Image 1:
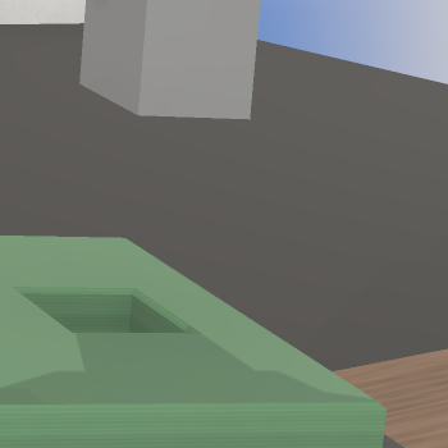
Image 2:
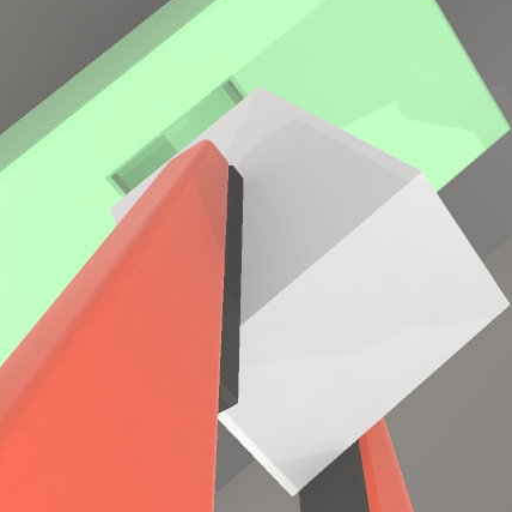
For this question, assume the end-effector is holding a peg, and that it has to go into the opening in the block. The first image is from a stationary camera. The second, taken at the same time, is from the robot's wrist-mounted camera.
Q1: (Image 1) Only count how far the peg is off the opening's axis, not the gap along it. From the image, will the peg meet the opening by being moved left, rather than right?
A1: Yes

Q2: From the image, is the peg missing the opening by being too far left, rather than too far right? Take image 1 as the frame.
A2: No

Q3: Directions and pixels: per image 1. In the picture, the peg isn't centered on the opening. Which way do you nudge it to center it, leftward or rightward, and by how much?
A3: Leftward, 5.4 mm

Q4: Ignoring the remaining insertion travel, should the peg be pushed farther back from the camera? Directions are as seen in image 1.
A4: No.

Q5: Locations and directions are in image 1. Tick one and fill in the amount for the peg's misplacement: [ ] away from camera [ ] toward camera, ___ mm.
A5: Away from camera, 2.8 mm
